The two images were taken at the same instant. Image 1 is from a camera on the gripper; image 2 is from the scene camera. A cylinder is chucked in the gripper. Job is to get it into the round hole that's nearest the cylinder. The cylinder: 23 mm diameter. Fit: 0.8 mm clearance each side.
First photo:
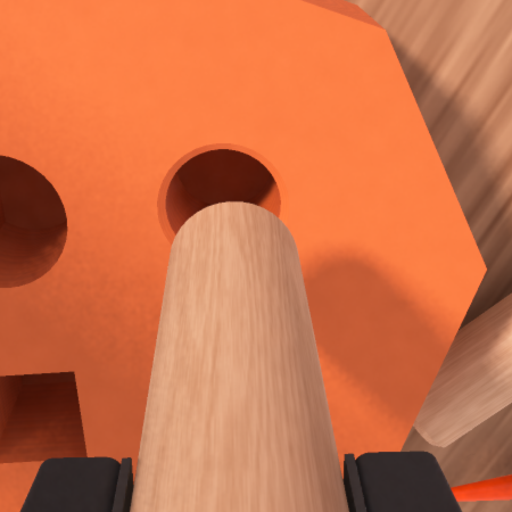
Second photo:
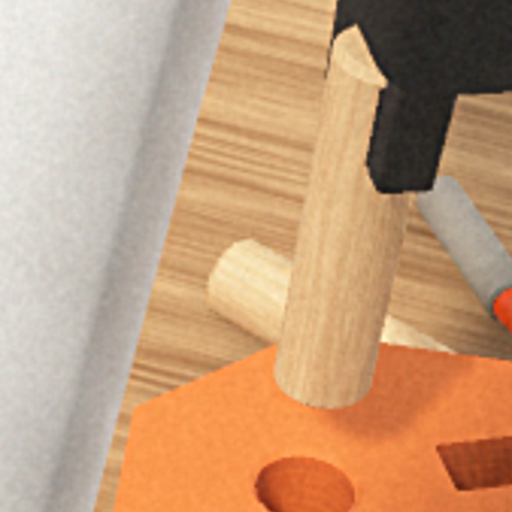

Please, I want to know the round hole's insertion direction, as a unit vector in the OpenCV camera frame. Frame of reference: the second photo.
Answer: [-0.06, 0.65, 0.76]

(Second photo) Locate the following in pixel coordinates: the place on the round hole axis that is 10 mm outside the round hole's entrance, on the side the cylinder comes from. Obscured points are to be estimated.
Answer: (312, 454)

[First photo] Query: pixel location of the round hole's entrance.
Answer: (223, 207)

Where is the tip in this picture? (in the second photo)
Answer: (321, 382)

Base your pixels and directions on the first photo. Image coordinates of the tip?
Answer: (234, 259)

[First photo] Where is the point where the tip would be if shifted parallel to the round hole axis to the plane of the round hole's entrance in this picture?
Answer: (232, 204)

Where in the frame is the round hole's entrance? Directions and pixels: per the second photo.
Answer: (306, 485)

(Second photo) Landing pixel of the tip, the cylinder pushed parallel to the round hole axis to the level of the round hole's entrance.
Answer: (301, 479)

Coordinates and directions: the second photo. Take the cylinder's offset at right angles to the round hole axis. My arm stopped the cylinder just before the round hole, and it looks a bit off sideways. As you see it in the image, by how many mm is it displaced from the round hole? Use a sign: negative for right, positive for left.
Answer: +1.4 mm

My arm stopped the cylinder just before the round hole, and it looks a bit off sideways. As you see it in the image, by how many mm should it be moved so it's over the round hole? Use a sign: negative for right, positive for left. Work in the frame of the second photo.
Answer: -1.4 mm

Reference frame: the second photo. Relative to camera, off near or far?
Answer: Far

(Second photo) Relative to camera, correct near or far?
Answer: Near

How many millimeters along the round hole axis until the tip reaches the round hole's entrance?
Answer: 31.0 mm

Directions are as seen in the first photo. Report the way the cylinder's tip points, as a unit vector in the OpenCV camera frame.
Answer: [0.00, -0.38, 0.92]

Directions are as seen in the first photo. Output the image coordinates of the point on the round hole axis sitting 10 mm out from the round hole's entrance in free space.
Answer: (223, 223)

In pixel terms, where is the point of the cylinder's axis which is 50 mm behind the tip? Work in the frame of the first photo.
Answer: (236, 401)

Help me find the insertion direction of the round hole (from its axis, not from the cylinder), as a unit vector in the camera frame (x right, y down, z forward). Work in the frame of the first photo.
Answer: [0.00, -0.38, 0.92]
